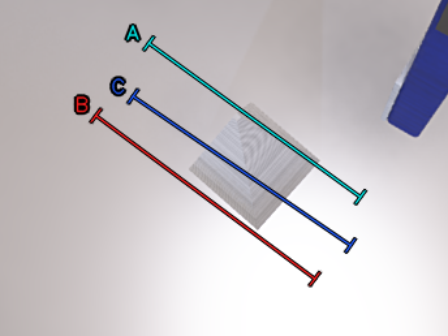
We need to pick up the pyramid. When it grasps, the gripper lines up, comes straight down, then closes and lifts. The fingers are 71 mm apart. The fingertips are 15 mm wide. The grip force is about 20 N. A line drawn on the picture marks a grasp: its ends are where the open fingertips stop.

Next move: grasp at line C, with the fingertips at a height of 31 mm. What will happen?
It's held firmly, and lifts cleanly.
